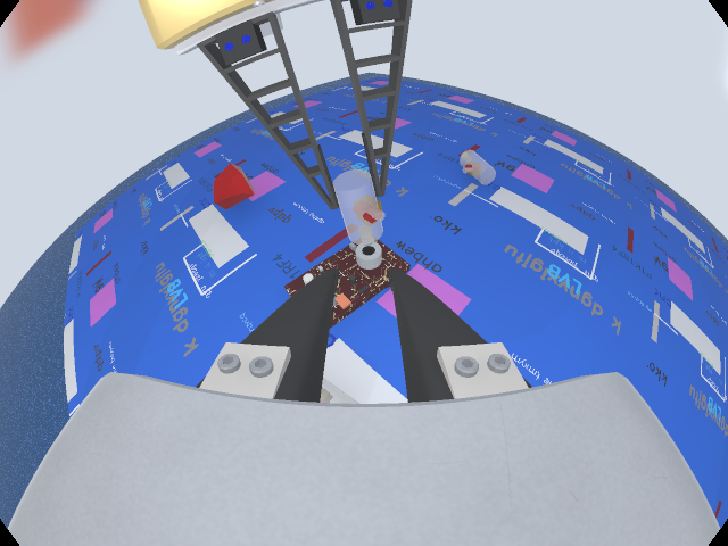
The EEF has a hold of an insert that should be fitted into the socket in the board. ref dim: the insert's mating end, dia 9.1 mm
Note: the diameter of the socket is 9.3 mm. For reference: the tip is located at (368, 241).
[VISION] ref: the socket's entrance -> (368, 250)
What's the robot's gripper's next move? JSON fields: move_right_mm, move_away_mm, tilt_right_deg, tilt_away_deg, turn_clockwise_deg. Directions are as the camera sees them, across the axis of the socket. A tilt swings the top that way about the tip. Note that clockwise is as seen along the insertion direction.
{"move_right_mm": -0.2, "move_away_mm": 2.1, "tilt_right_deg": 7, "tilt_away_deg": 0, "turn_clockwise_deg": 0}

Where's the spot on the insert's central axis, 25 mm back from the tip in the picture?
(361, 215)

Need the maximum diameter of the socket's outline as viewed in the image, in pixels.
12

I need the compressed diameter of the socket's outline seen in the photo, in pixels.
9

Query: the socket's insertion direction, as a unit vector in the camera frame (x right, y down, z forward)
[0.07, 0.62, 0.78]

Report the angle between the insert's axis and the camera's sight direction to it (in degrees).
46

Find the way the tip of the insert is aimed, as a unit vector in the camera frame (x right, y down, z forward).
[0.19, 0.61, 0.77]

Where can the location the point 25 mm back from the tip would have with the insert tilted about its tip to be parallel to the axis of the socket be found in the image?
(365, 214)

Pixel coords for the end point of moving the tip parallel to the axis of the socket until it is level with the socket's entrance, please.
(369, 252)
